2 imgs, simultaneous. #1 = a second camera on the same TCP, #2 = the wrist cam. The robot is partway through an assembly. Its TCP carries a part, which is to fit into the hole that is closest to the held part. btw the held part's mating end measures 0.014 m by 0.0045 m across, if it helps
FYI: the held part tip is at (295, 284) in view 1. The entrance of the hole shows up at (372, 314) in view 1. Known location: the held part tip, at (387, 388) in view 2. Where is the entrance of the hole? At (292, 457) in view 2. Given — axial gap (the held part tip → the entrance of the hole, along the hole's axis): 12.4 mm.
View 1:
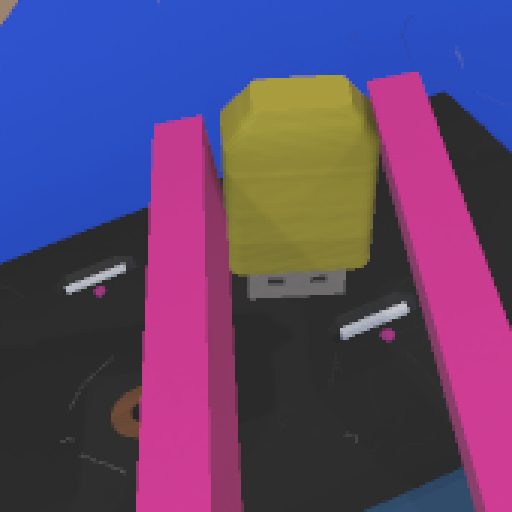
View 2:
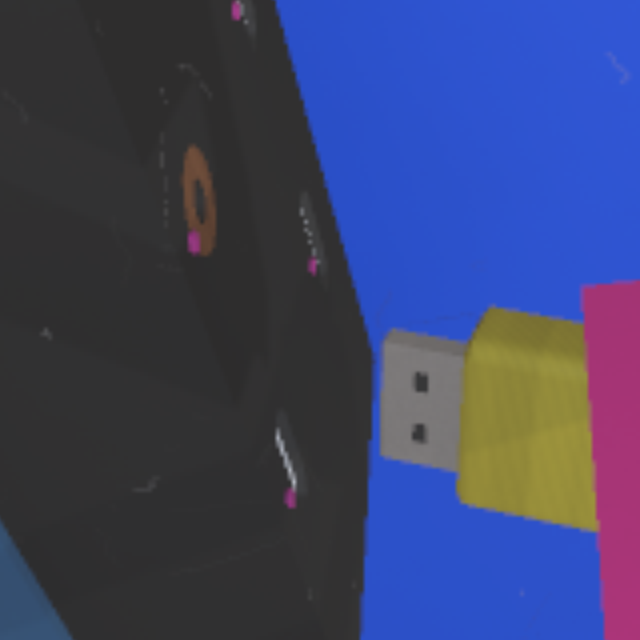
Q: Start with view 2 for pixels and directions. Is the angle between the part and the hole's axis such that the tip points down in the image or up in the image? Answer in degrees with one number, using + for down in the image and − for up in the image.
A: -16
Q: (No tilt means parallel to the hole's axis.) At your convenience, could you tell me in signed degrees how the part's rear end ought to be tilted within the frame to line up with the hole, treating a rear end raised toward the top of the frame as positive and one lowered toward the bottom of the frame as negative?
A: +16°
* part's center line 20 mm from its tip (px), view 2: (577, 425)
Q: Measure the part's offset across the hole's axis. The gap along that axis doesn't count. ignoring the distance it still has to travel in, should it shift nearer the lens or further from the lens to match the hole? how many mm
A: further from the lens, 9 mm
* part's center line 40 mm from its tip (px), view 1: (300, 96)
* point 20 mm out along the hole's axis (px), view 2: (475, 440)
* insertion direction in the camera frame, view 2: [-0.99, 0.10, 0.05]
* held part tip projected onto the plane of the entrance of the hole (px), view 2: (268, 400)
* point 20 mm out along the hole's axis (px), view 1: (350, 214)
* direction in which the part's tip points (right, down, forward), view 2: [-0.97, -0.17, 0.18]
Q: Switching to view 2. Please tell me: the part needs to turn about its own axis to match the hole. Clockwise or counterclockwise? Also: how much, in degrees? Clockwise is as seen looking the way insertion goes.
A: counterclockwise, 17 degrees
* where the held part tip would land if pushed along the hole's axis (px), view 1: (310, 345)
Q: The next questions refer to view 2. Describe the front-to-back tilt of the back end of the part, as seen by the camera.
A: Leaning toward the camera
